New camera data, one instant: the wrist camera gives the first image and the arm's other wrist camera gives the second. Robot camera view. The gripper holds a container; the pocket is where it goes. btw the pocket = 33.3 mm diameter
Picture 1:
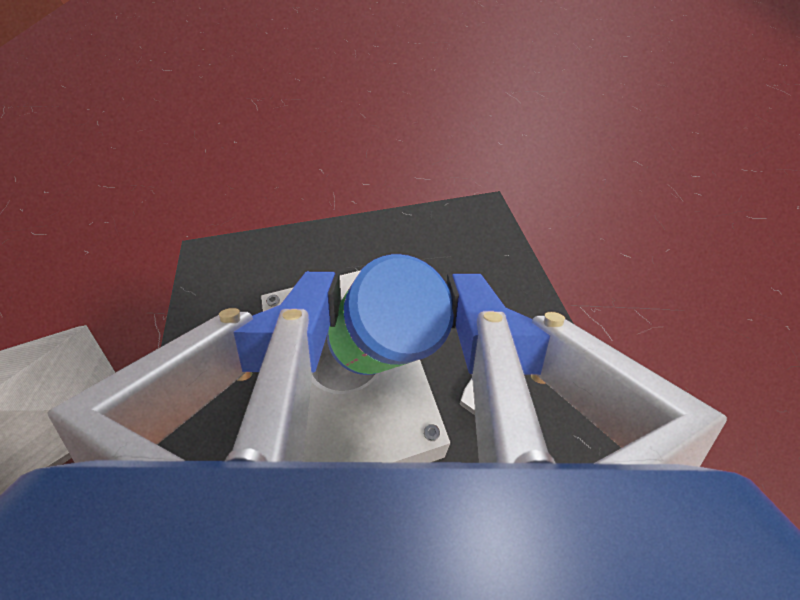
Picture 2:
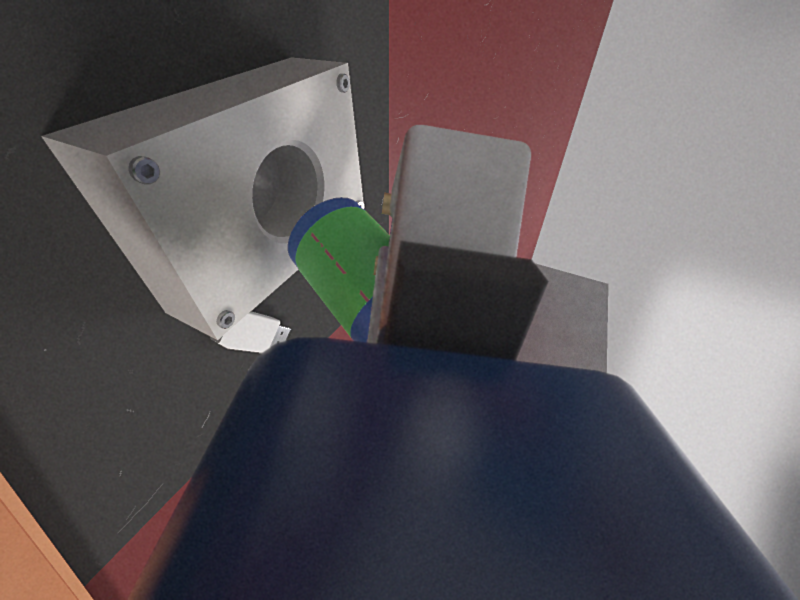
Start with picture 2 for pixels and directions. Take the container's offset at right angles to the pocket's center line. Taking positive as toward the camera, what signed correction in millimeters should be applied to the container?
+4.6 mm
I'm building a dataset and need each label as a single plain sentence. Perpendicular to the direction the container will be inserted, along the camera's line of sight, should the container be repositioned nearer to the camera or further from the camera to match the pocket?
It should be repositioned nearer to the camera.
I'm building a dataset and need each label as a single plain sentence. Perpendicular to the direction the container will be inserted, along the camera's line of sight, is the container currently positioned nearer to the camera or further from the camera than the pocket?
It is positioned further from the camera.
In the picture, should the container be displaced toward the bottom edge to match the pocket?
No
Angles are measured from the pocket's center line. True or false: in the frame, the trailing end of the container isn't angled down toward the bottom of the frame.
False
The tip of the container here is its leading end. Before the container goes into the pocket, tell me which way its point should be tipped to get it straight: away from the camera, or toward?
Toward
